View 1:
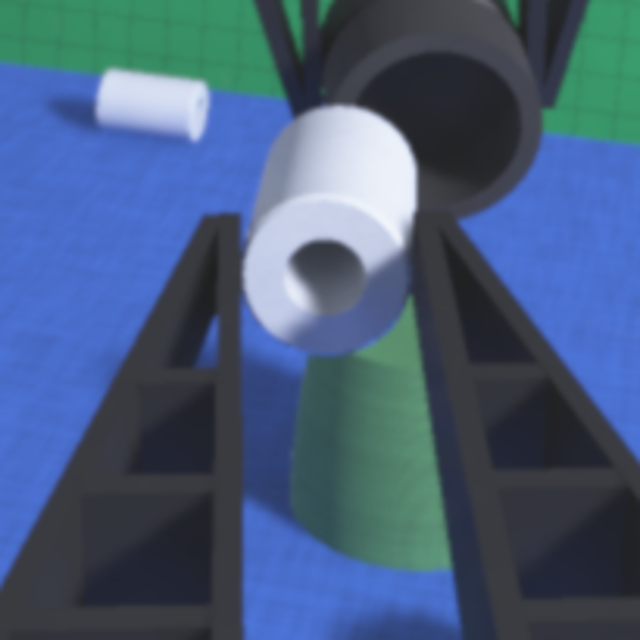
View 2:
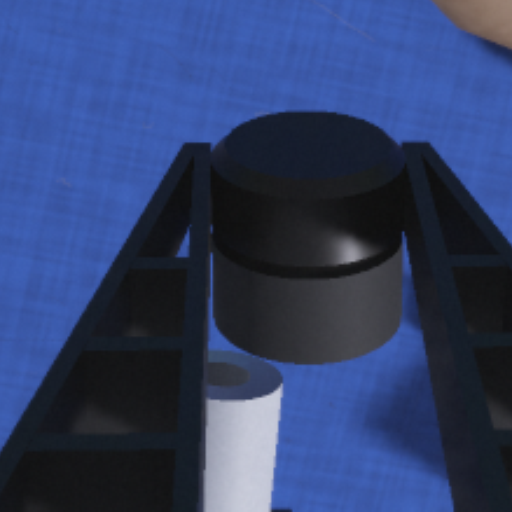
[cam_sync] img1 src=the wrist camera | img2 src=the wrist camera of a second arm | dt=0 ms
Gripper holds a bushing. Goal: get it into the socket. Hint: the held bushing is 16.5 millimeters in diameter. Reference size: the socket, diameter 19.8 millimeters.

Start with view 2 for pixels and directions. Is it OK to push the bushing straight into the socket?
Not yet. Swing the bushing's rear end 5.7 degrees right and 10.1 degrees away from the camera, pivoting on its tip. Shift the bushing 1.14 cm right. Then push it straight in.
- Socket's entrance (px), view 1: (435, 129)
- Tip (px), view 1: (339, 179)
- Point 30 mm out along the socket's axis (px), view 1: (466, 275)
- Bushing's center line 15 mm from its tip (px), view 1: (332, 230)
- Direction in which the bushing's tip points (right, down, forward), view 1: [0.07, -0.21, 0.98]
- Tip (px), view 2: (221, 374)
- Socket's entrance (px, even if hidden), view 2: (307, 312)
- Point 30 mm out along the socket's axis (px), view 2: (306, 507)
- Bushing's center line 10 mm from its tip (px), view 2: (214, 445)
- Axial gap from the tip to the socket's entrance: 0.93 cm
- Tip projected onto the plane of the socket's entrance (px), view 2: (220, 312)
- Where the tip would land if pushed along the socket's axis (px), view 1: (335, 137)
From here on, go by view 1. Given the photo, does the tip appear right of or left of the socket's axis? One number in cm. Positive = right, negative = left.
-1.13
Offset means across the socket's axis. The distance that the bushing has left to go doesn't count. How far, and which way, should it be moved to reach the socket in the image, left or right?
11.3 mm right
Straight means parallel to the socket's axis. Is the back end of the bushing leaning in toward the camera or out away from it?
toward
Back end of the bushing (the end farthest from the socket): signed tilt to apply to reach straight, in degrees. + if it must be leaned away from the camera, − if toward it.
10.6°
